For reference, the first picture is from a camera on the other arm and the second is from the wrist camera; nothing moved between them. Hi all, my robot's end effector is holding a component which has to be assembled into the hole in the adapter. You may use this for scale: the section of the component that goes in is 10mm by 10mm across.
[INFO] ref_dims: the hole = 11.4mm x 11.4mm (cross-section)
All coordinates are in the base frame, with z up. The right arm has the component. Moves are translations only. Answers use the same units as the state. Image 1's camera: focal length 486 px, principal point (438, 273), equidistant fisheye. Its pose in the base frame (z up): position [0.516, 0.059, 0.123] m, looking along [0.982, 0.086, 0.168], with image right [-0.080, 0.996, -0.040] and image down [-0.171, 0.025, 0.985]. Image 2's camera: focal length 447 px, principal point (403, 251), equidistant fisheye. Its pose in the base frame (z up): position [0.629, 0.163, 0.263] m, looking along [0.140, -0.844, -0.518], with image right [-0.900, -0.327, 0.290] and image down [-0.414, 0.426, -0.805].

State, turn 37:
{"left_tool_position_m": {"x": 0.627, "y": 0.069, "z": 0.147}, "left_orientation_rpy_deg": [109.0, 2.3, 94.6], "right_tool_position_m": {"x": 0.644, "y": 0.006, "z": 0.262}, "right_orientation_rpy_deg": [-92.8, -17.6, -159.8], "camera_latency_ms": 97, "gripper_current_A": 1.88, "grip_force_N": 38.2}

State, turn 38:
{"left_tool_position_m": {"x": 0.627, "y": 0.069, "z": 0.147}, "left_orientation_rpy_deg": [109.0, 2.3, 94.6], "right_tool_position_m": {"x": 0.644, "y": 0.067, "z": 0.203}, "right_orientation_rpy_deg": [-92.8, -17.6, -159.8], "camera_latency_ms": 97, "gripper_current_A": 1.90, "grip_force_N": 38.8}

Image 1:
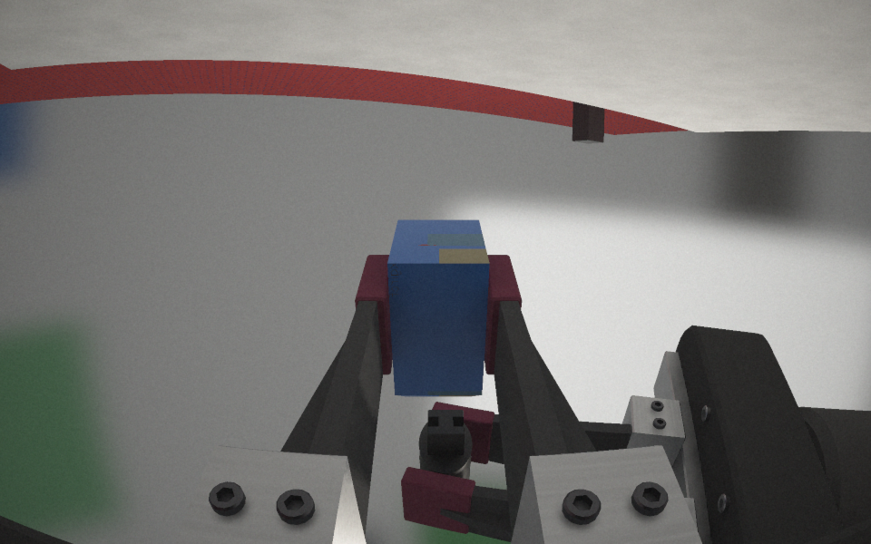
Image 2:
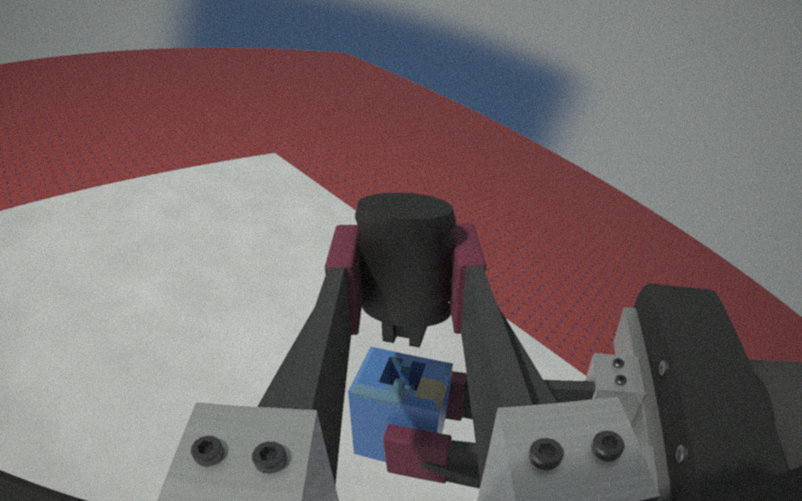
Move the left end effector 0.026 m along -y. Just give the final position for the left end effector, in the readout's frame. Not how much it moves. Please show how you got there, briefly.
Now at {"x": 0.627, "y": 0.069, "z": 0.147}
Move by {"x": 0.000, "y": -0.026, "z": 0.000}
x: 0.627 + 0.000 = 0.627
y: 0.069 - 0.026 = 0.043
z: 0.147 + 0.000 = 0.147
Answer: {"x": 0.627, "y": 0.043, "z": 0.147}
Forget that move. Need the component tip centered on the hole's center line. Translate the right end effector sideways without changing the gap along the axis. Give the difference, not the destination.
{"x": 0.001, "y": -0.002, "z": 0.000}
